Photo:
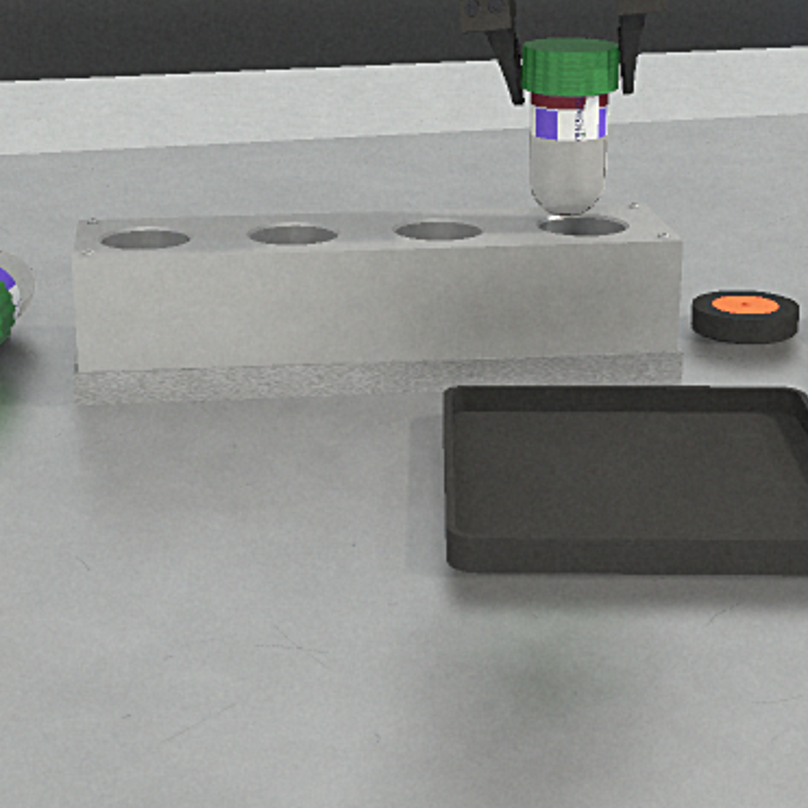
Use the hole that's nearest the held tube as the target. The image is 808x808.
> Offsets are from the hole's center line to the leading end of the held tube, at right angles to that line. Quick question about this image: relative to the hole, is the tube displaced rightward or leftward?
It's displaced leftward.
